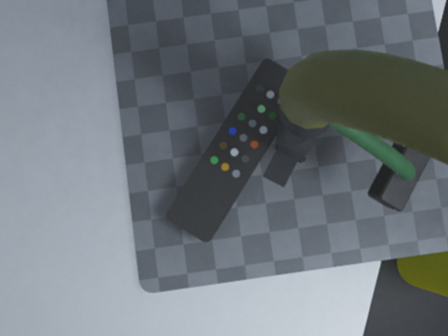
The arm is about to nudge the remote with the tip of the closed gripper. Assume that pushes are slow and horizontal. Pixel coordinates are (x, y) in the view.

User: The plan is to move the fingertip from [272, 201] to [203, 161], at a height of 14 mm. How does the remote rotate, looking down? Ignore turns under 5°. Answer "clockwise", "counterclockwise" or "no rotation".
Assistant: clockwise

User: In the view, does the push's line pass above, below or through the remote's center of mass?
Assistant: Below it

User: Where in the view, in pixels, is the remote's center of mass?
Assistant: [237, 149]
